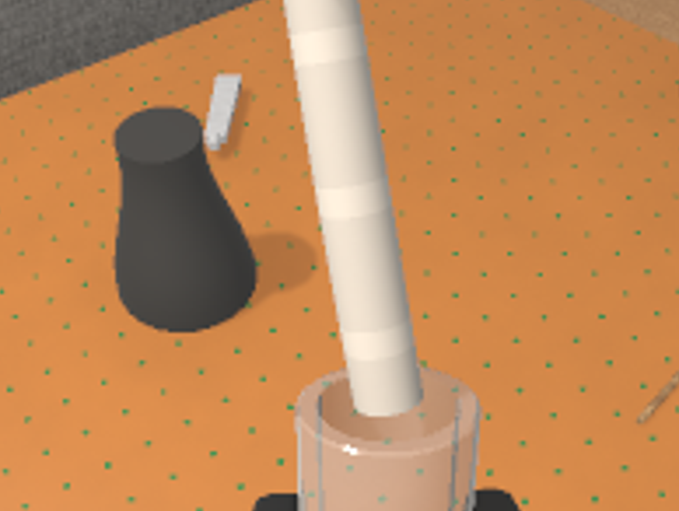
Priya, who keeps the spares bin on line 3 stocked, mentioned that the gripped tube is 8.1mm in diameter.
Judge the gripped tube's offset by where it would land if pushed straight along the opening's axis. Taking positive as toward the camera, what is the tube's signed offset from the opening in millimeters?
+2 mm
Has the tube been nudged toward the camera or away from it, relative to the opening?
Toward it
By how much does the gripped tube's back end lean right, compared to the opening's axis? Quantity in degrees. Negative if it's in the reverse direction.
-10
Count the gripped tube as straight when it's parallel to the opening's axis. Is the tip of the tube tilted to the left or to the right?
The tip is tilted to the right.
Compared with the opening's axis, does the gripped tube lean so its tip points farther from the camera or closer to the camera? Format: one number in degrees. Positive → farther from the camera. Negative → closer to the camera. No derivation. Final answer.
-4
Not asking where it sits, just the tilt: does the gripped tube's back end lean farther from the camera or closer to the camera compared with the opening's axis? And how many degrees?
4 deg farther
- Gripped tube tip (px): (388, 400)
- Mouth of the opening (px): (388, 403)
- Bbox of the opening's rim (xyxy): [317, 370, 460, 441]
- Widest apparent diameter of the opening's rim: 143 px
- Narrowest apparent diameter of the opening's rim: 71 px
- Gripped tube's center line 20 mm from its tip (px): (361, 243)
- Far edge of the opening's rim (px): (389, 370)
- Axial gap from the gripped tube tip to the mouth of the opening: 2 mm
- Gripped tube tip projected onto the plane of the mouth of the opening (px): (388, 410)
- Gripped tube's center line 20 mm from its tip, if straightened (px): (391, 245)
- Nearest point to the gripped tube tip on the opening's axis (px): (388, 393)
